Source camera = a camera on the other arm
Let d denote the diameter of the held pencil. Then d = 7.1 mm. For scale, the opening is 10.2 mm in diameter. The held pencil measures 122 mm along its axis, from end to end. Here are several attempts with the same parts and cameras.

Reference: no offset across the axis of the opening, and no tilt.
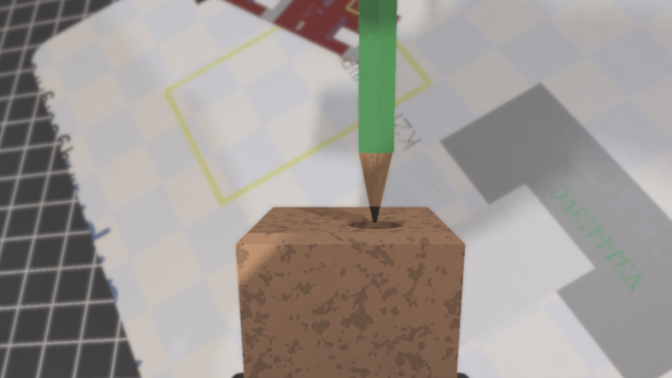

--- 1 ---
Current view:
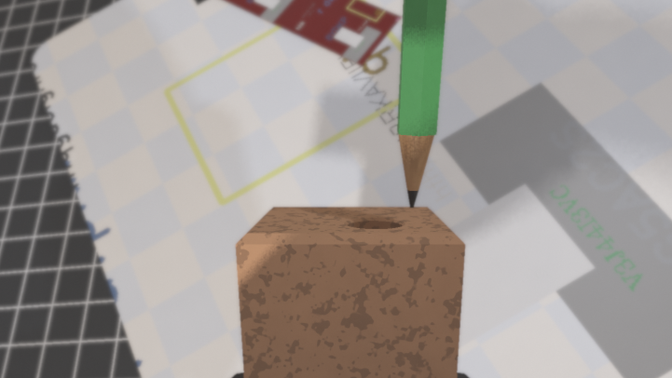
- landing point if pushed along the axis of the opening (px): [411, 226]

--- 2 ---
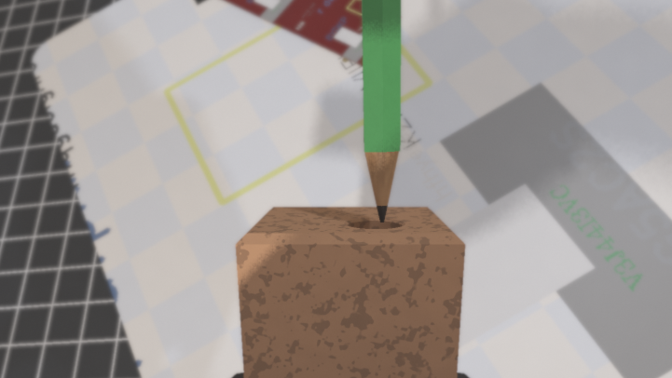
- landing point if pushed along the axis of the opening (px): [382, 224]
